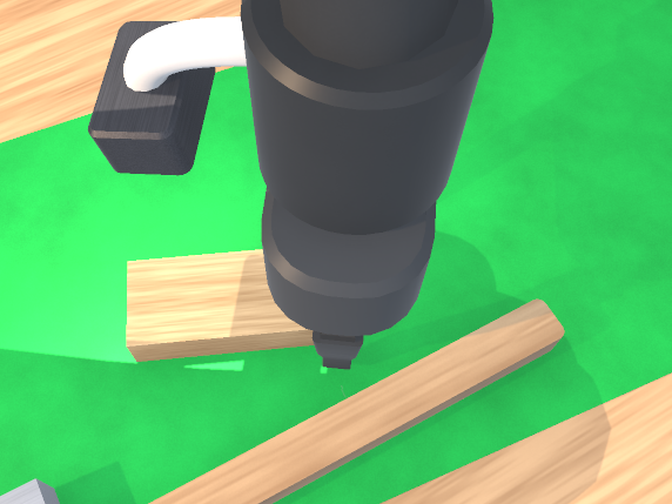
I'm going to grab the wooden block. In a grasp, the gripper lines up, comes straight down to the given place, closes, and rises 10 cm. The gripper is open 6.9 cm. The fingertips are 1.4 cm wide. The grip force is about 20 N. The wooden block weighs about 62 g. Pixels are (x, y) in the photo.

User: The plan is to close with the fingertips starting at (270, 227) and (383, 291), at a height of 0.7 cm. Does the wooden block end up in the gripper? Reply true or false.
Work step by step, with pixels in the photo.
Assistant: Way in: clear.
The fingers overlap it by 1.5 cm from their tips.
They meet a corner or a slope.
That's too steep for friction to hold.
Answer: false
